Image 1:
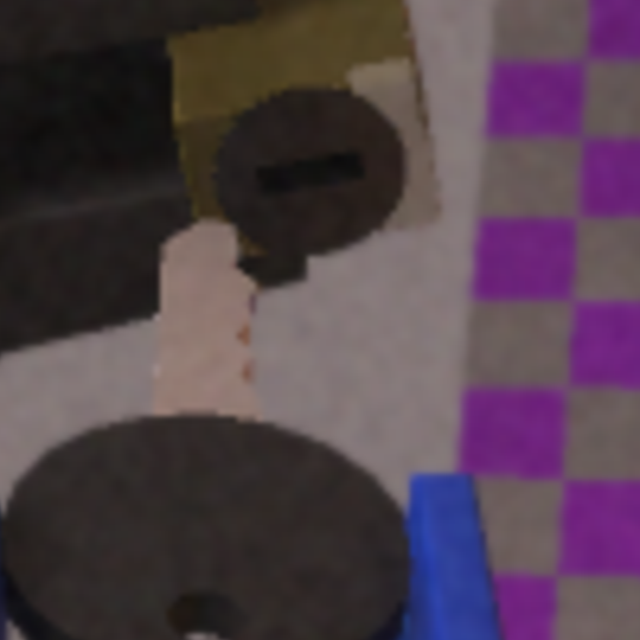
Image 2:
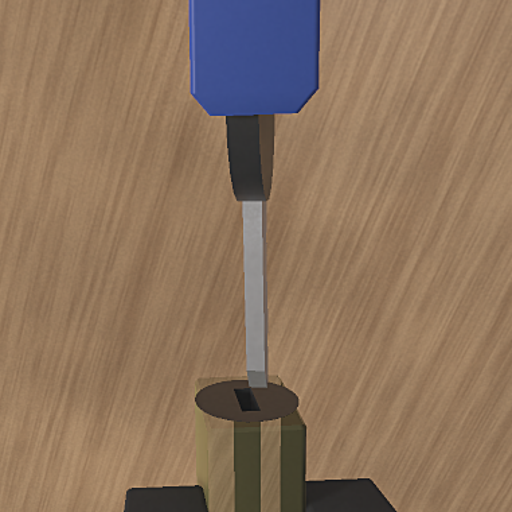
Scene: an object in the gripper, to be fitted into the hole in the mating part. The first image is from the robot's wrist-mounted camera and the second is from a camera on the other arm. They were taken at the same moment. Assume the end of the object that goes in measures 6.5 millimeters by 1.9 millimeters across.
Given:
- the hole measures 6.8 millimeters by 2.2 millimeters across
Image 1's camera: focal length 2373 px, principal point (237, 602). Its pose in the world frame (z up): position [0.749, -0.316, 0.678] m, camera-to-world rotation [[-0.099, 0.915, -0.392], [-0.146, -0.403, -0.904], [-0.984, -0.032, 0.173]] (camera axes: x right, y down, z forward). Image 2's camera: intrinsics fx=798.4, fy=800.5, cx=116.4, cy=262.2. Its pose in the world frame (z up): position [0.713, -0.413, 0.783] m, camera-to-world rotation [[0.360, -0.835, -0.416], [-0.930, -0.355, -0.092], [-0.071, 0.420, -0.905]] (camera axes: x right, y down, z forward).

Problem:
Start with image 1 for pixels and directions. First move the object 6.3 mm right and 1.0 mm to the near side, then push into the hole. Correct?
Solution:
No. Tilt the object's back end 2.6 deg right, pivoting on its tip. Roll it 14.9 deg counterclockwise, as seen from its back end. Then make that move, and push it straight in.

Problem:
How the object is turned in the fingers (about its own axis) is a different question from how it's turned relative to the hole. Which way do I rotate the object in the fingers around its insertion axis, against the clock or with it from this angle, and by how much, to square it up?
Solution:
Against the clock, 6.3°

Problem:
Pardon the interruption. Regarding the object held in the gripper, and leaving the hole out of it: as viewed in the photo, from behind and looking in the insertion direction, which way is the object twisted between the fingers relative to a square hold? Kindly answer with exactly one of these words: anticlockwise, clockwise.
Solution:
clockwise

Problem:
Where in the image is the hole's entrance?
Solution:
(310, 173)

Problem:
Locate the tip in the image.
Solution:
(215, 235)

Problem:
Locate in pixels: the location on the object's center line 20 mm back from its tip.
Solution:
(210, 423)

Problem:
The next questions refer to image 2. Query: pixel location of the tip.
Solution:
(258, 383)

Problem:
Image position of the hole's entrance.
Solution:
(246, 399)

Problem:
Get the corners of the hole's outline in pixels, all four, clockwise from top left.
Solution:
(233, 389), (250, 388), (260, 411), (241, 411)

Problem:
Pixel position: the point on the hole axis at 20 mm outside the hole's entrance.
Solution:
(245, 238)

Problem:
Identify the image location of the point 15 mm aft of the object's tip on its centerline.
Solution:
(256, 254)

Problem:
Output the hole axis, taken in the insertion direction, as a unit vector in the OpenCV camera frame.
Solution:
[0.04, 0.97, 0.24]

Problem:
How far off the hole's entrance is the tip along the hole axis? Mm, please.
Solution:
4.7 mm

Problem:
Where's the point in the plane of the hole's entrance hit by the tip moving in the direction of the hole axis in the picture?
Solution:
(258, 422)

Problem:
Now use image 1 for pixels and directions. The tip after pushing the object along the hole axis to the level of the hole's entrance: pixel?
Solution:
(212, 195)

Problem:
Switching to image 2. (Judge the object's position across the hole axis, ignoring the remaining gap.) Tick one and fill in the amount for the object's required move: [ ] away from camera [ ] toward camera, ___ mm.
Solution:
Away from camera, 6.2 mm
